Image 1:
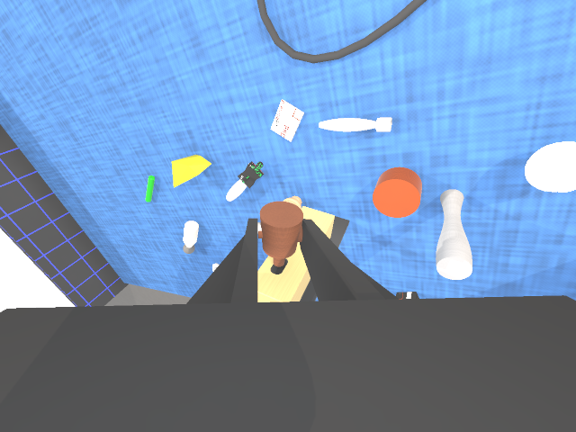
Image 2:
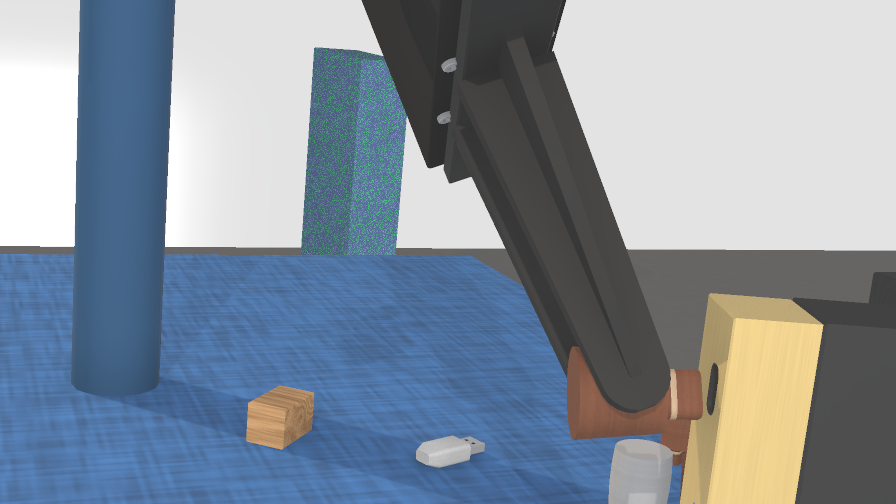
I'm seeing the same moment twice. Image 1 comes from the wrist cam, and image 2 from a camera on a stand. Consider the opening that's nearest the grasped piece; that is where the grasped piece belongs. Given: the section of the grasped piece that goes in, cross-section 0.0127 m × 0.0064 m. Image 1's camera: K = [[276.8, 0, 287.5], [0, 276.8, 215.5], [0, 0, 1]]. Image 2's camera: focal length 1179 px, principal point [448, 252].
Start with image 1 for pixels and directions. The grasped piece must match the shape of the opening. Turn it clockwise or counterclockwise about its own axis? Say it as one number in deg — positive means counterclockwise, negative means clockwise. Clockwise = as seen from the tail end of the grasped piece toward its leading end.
-29
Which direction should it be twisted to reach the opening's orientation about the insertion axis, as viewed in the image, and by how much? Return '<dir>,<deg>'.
clockwise,29
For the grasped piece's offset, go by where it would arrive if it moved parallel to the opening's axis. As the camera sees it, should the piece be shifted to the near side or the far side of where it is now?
the near side
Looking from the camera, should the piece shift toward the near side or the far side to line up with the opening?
Near side
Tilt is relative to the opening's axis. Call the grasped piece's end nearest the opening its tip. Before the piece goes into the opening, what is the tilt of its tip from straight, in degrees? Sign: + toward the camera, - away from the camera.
+3°
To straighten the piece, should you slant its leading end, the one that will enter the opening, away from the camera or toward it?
away
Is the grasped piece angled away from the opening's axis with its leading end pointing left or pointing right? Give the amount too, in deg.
Left, 1°
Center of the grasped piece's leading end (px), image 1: [278, 259]
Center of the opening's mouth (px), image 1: [279, 265]
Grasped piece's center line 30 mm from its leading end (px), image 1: [281, 217]
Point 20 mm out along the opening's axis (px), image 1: [280, 240]
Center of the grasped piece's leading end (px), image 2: [699, 394]
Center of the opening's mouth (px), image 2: [712, 389]
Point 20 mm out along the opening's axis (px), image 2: [635, 383]
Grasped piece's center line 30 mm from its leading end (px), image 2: [581, 393]
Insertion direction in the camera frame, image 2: [1.00, 0.08, 0.06]
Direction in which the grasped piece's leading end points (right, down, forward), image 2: [1.00, 0.02, 0.04]
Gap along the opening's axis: 3.6 mm
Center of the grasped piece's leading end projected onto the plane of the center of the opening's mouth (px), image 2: [713, 395]
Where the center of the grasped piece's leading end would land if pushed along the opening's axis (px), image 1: [278, 263]
